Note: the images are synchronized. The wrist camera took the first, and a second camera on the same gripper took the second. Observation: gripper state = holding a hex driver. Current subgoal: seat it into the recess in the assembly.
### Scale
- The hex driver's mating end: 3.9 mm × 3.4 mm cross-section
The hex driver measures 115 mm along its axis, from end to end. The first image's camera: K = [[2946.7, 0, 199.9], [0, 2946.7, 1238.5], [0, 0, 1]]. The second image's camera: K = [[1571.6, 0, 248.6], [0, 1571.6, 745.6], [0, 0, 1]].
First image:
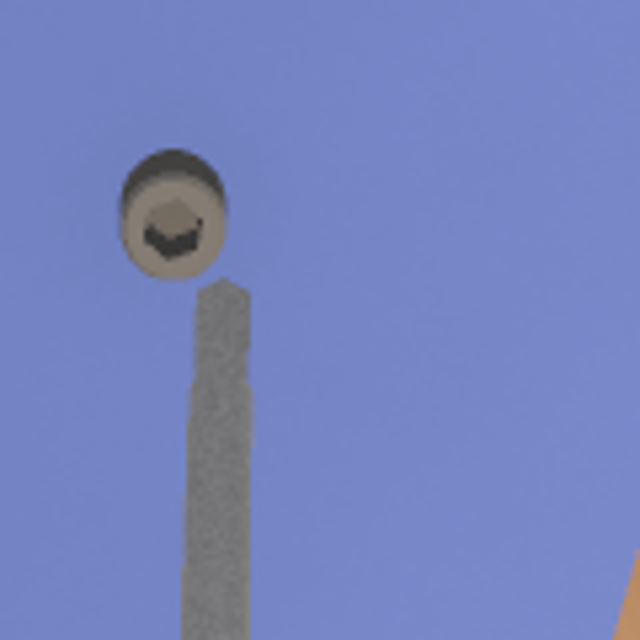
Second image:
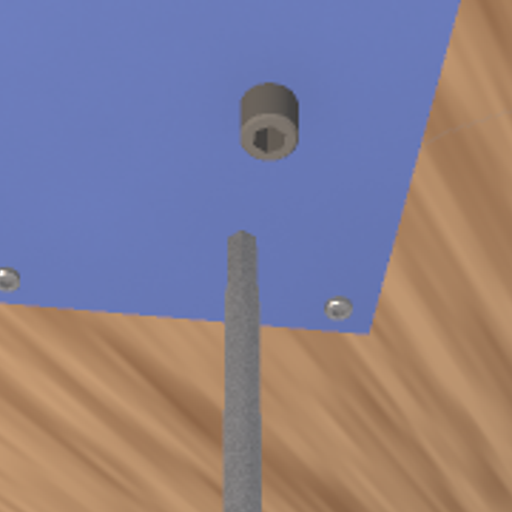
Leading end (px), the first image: (223, 303)
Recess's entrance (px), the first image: (173, 229)
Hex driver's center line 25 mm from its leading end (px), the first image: (217, 546)
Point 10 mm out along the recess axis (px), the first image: (172, 278)
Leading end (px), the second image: (242, 243)
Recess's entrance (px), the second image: (269, 139)
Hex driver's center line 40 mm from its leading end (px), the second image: (242, 461)
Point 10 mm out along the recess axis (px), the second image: (269, 199)
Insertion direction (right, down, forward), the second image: [0.01, -0.89, 0.45]
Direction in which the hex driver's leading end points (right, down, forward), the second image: [0.00, -0.76, 0.65]
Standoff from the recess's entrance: 16.2 mm
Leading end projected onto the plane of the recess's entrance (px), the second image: (243, 144)
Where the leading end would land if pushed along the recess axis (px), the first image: (220, 221)

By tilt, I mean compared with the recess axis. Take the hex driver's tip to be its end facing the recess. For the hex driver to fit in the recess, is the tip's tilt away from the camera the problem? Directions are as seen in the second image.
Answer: Yes

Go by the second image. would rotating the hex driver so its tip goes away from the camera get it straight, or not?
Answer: no

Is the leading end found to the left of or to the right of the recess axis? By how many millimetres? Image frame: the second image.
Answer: Left, 3.2 mm

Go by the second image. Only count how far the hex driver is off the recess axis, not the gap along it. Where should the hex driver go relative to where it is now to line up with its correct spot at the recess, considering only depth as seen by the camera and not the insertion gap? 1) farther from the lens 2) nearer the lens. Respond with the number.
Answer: 2

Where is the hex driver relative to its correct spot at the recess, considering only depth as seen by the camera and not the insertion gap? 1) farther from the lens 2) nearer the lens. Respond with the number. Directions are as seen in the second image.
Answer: 1

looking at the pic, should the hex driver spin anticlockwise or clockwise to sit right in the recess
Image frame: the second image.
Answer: clockwise

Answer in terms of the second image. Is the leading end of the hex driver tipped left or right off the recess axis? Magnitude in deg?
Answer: 0°

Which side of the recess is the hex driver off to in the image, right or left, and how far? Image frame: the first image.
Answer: Right, 3.2 mm

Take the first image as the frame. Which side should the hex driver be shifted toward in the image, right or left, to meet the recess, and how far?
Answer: Left, 3.2 mm

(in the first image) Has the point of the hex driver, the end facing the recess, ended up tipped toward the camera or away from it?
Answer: Toward the camera

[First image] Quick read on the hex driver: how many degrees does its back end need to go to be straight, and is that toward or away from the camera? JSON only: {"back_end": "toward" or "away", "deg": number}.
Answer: {"back_end": "toward", "deg": 13}
